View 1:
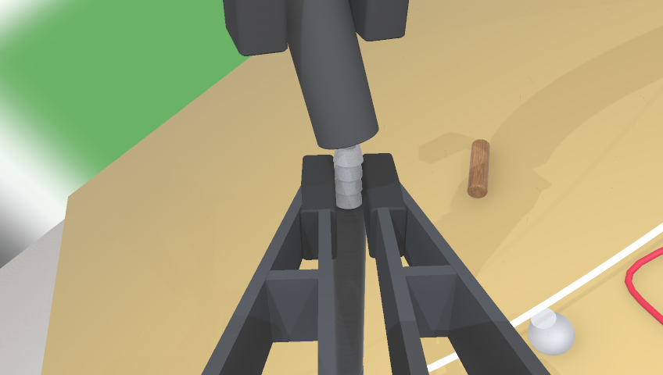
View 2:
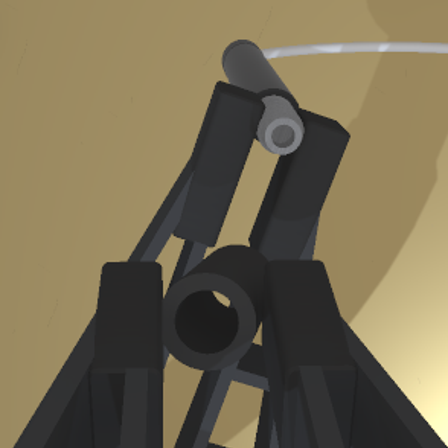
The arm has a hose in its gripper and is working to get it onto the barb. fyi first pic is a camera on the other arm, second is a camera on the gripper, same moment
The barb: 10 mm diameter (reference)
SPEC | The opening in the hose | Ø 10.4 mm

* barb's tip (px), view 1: (348, 146)
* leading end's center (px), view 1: (348, 136)
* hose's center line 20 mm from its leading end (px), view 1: (327, 58)
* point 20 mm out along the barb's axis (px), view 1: (348, 86)
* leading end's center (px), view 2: (236, 283)
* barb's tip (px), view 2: (283, 136)
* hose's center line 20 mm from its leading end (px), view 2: (223, 299)
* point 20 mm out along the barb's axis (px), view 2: (295, 158)
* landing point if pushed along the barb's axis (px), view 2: (231, 255)
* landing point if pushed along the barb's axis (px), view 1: (348, 194)

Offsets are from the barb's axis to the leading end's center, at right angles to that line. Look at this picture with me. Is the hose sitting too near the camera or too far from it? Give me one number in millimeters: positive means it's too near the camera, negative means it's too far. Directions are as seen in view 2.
-21.6 mm

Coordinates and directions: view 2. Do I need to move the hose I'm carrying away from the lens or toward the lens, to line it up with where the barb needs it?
I need to move it toward the lens.

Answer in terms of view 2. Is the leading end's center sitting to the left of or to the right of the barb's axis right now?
left

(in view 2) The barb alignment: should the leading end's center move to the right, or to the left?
right

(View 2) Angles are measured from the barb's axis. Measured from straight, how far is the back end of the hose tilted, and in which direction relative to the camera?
14.8°, toward the camera

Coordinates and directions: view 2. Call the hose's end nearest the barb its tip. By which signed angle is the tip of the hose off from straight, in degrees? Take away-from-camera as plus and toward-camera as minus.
+14.8°

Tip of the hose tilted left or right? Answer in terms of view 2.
Right

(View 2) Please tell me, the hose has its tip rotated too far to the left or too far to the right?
Too far to the right.
